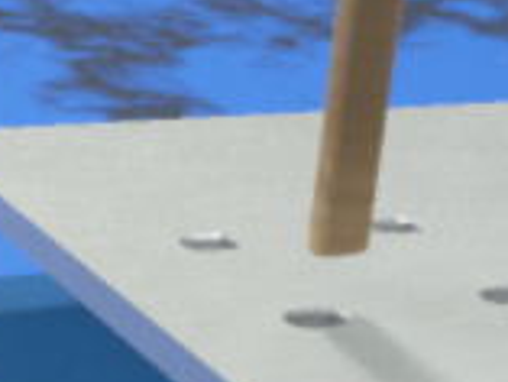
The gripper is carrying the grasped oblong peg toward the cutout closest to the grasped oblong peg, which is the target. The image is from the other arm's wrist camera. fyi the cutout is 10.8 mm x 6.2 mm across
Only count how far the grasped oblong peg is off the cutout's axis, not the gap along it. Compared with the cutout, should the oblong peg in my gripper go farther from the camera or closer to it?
It should go closer to the camera.

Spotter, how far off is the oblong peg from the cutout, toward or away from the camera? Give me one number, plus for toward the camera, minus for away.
-4.4 mm

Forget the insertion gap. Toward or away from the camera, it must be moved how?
Toward the camera

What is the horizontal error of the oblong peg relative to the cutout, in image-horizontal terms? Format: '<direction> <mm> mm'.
right 1.5 mm

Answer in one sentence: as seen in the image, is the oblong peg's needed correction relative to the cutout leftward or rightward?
Its needed correction is leftward.
